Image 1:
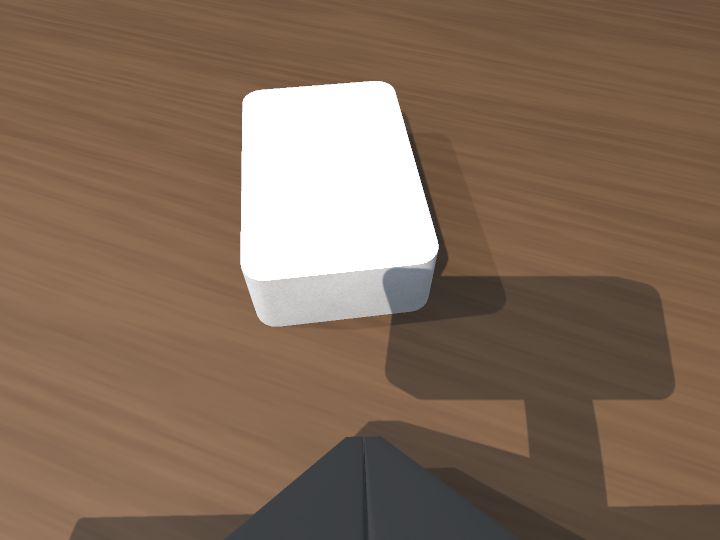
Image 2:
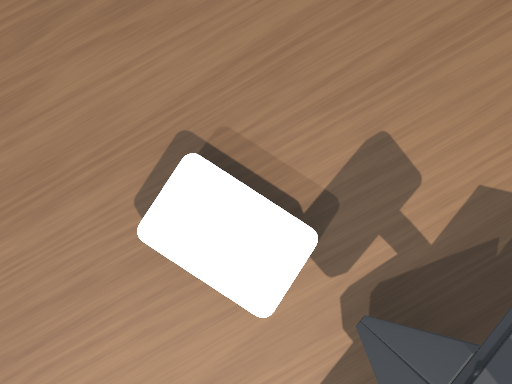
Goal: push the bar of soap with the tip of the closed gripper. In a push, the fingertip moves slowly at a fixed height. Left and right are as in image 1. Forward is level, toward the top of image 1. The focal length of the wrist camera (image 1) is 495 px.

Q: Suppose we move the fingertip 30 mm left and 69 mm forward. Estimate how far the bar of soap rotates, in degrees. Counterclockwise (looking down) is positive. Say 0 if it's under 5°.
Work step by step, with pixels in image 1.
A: The push goes from (363, 460) to (265, 227).
In image 1, it goes mostly up.
The center of mass is at (330, 192).
The push's line passes left of the center of mass.
Pushing up, left of the center of mass, turns it clockwise.
Answer: -21
